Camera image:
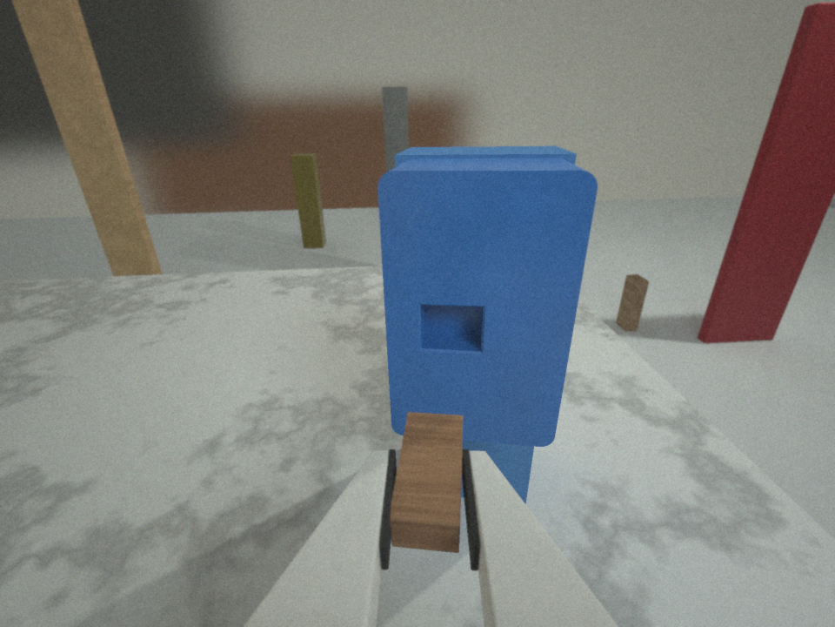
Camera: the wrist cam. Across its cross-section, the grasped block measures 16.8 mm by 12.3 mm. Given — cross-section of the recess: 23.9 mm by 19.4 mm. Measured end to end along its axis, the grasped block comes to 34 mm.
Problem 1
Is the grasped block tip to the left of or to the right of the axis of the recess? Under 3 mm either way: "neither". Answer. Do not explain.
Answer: neither

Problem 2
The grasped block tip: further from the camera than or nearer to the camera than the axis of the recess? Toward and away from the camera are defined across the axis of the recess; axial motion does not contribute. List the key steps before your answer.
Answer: Tip at (435, 426), recess at (451, 329)
Gap along the axis ≈ 41.9 mm
Pushed straight in, it lands at (444, 355)
Its miss has a component of 26.7 px further from the camera
Scale that way ≈ 2.19 px/mm
Offset = 26.7 / 2.19 = 12.2 mm
Answer: further

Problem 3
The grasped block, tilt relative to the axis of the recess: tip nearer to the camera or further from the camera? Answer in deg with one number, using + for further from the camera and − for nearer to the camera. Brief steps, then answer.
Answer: If it were straight, the grasped block would be seen about 42° from end-on
It's seen about 48° from end-on
Its rear end leans 48 - 42 = 6° further from the camera, so its tip points nearer to the camera
Answer: -6
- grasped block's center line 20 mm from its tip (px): (429, 484)
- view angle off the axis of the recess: 28°
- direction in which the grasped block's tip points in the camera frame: [0.11, -0.53, 0.84]
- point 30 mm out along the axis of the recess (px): (445, 373)
